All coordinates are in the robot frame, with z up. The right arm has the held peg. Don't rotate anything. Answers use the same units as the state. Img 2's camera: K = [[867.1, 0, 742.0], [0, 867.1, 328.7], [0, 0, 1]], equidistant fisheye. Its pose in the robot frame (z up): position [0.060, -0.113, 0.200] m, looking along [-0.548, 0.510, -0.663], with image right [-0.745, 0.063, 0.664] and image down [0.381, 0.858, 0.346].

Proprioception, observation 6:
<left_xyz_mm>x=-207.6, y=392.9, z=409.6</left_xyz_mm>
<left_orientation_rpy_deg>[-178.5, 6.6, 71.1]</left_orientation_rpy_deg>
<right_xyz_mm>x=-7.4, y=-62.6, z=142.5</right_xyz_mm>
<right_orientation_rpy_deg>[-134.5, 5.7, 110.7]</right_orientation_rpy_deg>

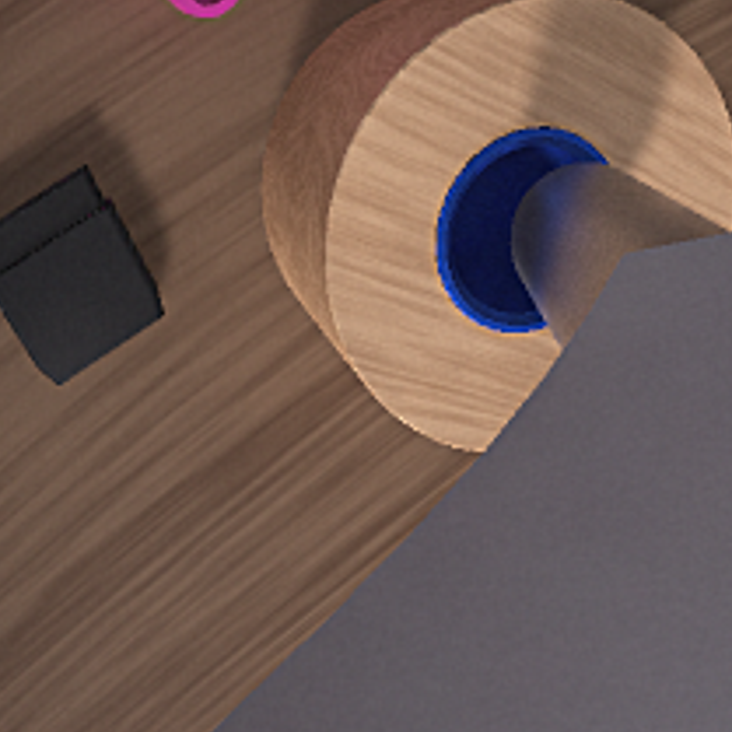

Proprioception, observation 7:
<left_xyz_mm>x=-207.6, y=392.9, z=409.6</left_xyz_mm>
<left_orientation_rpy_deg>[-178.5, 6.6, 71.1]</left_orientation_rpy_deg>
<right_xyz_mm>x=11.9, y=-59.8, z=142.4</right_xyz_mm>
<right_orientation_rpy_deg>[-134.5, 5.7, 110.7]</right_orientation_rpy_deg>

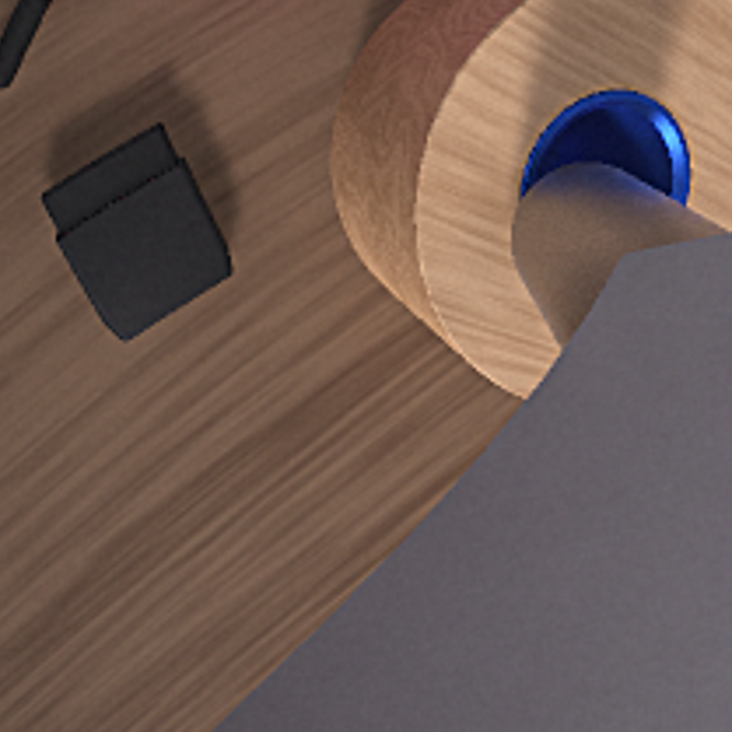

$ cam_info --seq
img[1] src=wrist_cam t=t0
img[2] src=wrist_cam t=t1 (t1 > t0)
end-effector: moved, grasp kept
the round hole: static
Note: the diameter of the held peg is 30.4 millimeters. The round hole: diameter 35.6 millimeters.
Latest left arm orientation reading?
[-178.5, 6.6, 71.1]

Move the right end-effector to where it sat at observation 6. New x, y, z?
x=-7.4, y=-62.6, z=142.5
